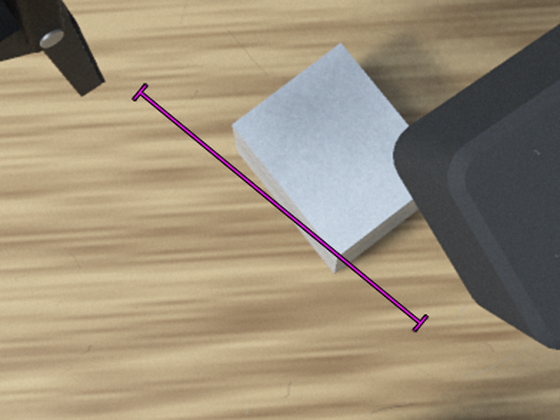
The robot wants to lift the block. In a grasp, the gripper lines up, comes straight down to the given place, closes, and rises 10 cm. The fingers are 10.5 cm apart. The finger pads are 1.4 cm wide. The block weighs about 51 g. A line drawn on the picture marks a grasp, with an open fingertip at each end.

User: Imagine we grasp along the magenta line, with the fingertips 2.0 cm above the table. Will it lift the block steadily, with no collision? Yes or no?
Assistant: No
